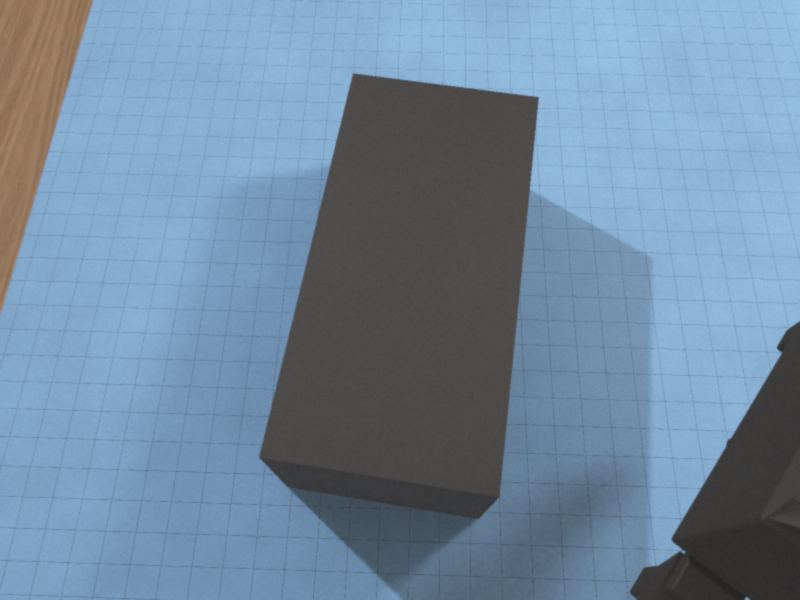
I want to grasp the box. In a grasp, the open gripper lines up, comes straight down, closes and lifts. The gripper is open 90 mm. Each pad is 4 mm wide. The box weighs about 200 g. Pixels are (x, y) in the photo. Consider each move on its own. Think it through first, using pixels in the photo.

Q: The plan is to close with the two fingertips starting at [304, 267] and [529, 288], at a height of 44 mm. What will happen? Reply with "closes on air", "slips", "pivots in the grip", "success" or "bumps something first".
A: Way in: clear.
The fingers overlap it by 18 mm from their tips.
Width at the pads: 79 mm
Once gripped, the pads press on it head-on.
Weight: about 200 g
Center of mass: [414, 290], 3 mm horizontally from the middle of where it's gripped
The pads can hold that.
Answer: success

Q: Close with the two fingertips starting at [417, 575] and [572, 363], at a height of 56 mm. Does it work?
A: Way in: clear.
The fingers overlap it by 6 mm from their tips.
They meet a corner or a slope.
That's too steep for friction to hold.
Answer: No.

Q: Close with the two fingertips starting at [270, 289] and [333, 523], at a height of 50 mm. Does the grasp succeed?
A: Way in: clear.
The fingers overlap it by 12 mm from their tips.
They meet a corner or a slope.
That's too steep for friction to hold.
Answer: No
